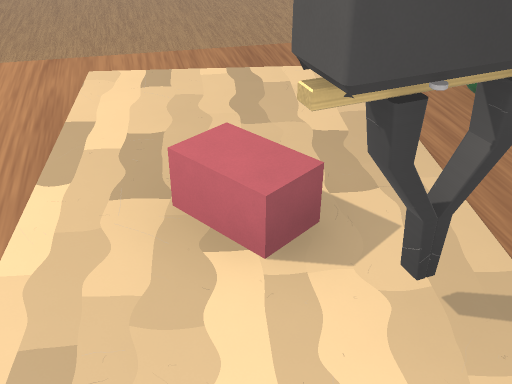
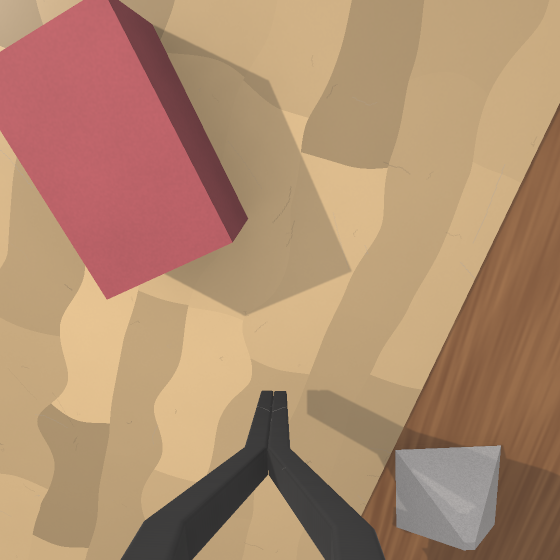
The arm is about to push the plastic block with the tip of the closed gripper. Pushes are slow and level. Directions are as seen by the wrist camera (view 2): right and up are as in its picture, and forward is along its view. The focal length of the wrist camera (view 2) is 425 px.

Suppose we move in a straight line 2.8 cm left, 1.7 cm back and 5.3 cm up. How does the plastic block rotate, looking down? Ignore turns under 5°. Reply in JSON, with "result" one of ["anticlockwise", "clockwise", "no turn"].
{"result": "no turn"}

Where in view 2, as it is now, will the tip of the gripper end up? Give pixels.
(177, 238)
